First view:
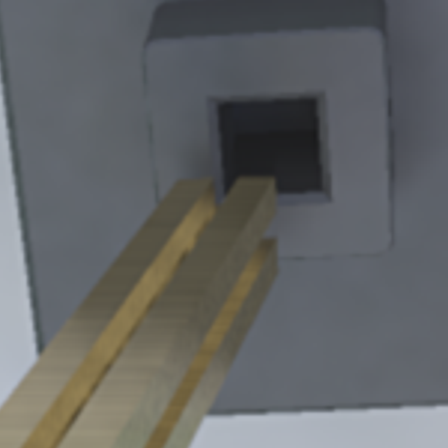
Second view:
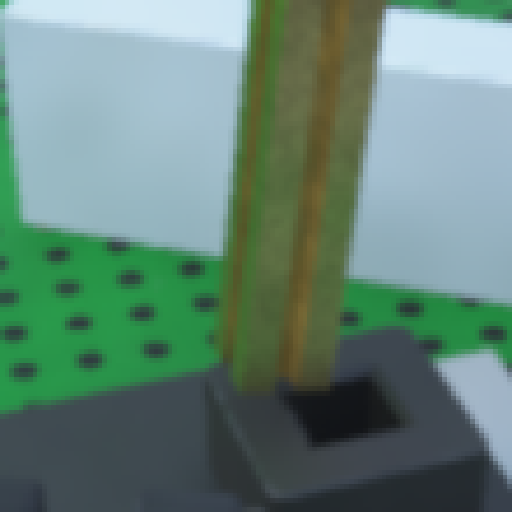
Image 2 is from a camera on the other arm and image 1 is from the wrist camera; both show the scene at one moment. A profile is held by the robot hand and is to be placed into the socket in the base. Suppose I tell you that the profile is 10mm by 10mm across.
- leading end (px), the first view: [228, 226]
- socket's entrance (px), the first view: [269, 151]
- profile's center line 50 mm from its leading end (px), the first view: [138, 367]
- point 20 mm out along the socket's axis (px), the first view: [260, 225]
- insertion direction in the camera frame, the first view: [0.08, -0.50, 0.86]
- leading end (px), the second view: [271, 367]
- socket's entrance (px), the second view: [343, 404]
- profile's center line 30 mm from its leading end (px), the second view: [305, 99]
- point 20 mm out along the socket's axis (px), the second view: [346, 244]
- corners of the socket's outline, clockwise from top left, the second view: [282, 386], [370, 367], [406, 422], [314, 442]
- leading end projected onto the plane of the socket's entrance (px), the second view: [271, 392]
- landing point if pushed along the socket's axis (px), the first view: [230, 213]
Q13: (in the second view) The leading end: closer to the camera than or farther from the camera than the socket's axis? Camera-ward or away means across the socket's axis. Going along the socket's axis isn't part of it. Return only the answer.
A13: farther
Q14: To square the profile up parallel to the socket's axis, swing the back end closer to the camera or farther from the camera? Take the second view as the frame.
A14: closer
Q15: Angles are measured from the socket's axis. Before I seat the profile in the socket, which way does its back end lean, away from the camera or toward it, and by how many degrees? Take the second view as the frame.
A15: Away from the camera, by 7.3 degrees.
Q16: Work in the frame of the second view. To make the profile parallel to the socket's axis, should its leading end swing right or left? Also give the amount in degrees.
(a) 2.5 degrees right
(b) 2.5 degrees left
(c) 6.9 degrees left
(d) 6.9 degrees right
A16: d
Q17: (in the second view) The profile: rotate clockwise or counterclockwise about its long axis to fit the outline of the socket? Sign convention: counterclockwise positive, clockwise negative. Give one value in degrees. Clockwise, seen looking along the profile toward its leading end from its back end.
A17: 1.0
